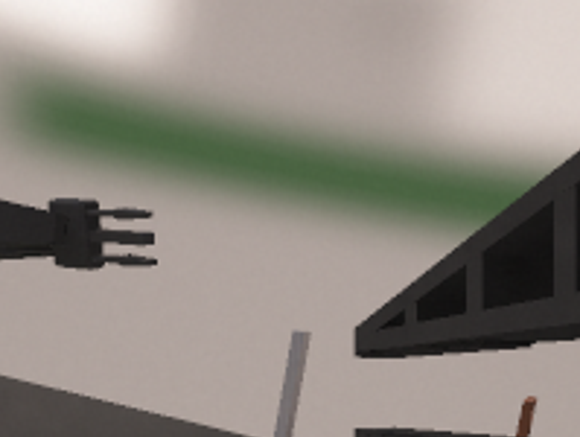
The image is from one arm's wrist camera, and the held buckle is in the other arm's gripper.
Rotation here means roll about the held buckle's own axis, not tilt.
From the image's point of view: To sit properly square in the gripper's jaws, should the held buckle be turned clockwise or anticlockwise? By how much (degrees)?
Clockwise, 16°
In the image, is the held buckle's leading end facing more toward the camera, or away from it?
Toward
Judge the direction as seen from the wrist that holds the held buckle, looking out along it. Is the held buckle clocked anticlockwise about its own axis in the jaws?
No
